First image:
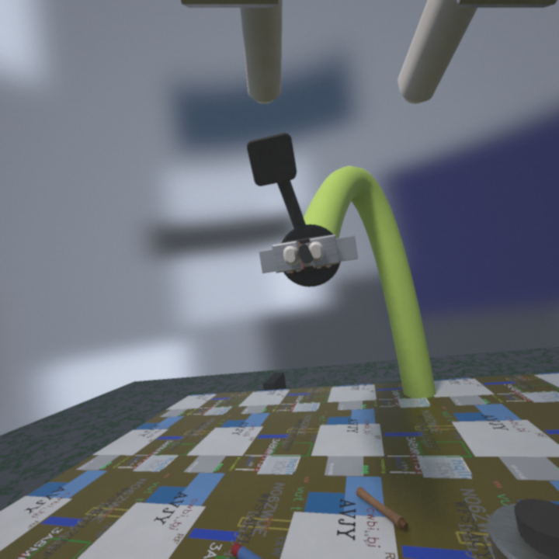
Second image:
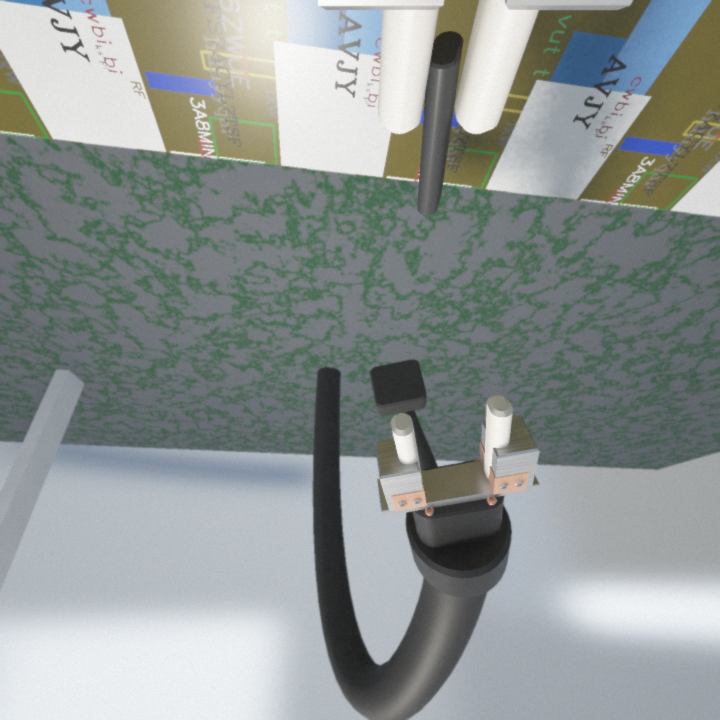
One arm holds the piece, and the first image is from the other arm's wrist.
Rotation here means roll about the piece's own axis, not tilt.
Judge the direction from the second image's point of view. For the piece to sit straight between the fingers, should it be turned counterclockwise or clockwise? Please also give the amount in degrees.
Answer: 16° counterclockwise
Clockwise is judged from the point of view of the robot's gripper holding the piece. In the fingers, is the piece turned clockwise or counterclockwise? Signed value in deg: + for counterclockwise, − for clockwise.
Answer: -16
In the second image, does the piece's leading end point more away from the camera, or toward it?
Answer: away
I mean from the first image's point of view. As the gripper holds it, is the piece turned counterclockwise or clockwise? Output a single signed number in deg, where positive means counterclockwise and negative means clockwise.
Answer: 16
